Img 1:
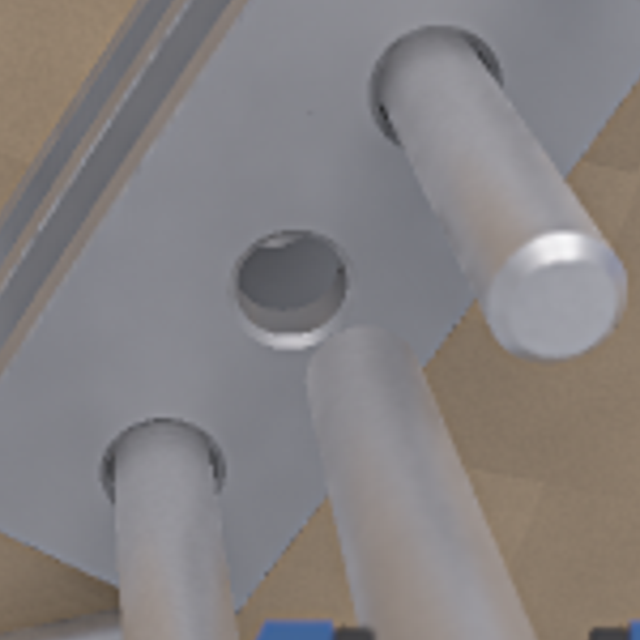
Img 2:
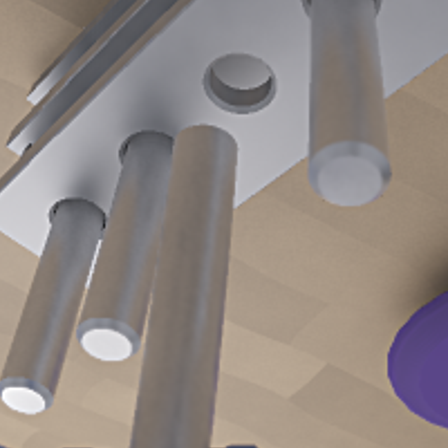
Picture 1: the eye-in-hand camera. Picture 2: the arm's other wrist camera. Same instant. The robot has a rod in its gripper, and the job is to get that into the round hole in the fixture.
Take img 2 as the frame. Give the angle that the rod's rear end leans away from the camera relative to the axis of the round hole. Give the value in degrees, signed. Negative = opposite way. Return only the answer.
+9

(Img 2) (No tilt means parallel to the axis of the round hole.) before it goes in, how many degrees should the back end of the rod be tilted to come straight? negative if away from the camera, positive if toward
+9°

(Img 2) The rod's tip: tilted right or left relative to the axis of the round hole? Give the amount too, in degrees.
Left, 3°
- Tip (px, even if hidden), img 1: [362, 376]
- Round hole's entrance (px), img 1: [292, 290]
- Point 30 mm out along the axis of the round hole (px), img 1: [340, 468]
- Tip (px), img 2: [206, 141]
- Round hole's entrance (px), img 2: [240, 84]
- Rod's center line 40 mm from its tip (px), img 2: [177, 389]
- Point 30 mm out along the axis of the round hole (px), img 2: [223, 209]
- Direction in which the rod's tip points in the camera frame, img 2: [0.16, -0.84, 0.52]
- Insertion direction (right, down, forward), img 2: [0.20, -0.74, 0.64]
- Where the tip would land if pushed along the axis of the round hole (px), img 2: [216, 79]
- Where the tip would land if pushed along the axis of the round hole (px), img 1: [334, 288]
